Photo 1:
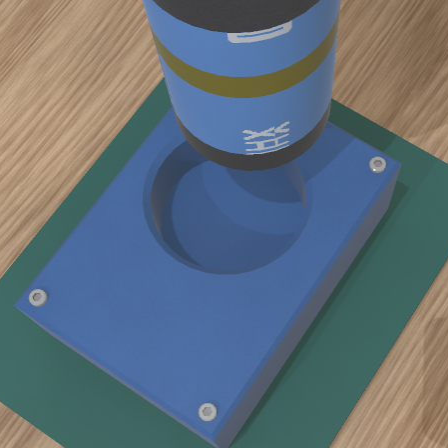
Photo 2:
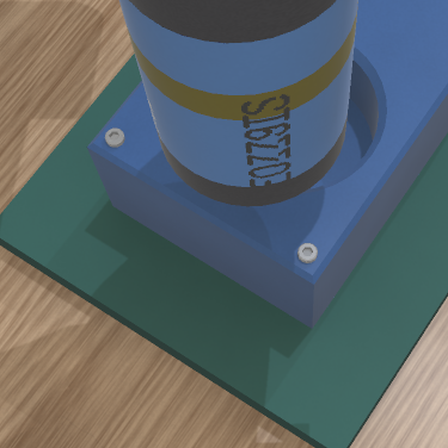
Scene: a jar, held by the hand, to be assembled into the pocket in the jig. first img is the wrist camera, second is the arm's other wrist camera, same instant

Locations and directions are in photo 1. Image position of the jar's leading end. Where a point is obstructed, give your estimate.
[253, 103]
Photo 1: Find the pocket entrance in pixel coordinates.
[227, 194]
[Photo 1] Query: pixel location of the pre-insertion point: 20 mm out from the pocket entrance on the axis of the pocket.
[221, 162]
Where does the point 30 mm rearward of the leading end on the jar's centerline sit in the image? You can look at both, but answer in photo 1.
[246, 34]
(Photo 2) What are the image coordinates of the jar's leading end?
[252, 126]
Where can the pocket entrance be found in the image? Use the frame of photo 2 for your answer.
[289, 107]
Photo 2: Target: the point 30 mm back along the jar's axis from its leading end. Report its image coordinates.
[245, 44]
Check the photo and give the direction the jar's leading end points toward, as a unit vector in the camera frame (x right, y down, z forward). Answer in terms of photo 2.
[0.01, 0.30, 0.96]
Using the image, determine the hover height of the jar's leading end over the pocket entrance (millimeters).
20 mm
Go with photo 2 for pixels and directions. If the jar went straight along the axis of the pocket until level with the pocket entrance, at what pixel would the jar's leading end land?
[256, 169]
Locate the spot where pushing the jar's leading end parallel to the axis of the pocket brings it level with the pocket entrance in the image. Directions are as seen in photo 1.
[256, 139]
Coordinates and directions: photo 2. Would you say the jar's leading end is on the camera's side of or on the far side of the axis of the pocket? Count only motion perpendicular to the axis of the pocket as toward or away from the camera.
Camera's side
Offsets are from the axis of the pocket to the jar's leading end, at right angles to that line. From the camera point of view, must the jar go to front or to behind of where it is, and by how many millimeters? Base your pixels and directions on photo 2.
To behind, 18 mm
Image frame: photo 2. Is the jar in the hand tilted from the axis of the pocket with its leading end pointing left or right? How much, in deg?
0 degrees
